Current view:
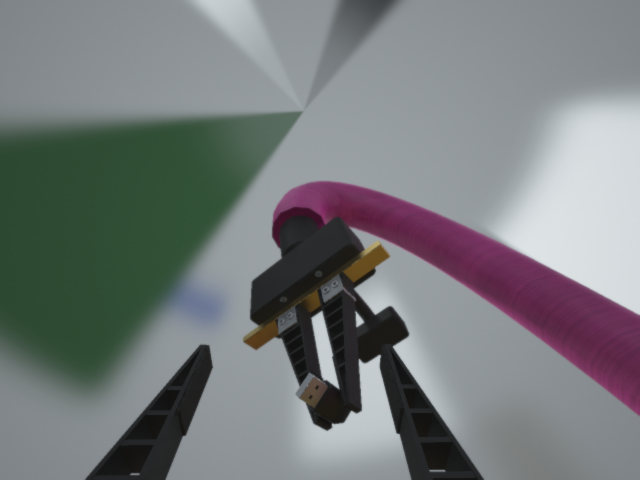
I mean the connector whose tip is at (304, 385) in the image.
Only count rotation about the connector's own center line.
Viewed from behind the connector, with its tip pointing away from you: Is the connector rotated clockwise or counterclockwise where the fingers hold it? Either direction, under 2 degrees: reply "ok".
clockwise

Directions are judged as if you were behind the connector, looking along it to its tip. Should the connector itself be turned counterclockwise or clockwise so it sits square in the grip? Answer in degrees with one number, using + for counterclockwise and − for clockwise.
31.9

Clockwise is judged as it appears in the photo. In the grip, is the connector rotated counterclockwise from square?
yes
